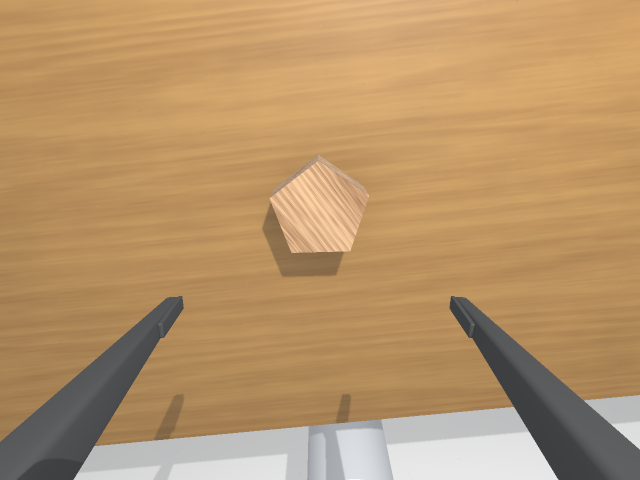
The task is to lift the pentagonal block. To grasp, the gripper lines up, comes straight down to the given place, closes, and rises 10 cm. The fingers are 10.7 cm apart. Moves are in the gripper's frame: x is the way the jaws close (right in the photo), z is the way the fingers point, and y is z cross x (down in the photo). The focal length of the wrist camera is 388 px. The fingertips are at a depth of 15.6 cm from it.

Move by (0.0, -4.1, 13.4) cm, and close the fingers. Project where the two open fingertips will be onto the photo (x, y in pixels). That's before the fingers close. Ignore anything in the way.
(240, 157) and (394, 158)

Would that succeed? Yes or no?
No

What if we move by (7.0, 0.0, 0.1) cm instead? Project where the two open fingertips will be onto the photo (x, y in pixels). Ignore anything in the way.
(357, 300) and (620, 300)

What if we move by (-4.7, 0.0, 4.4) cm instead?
(118, 261) and (329, 261)

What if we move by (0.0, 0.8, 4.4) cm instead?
(211, 275) and (419, 275)

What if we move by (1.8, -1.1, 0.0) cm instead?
(226, 277) and (498, 278)
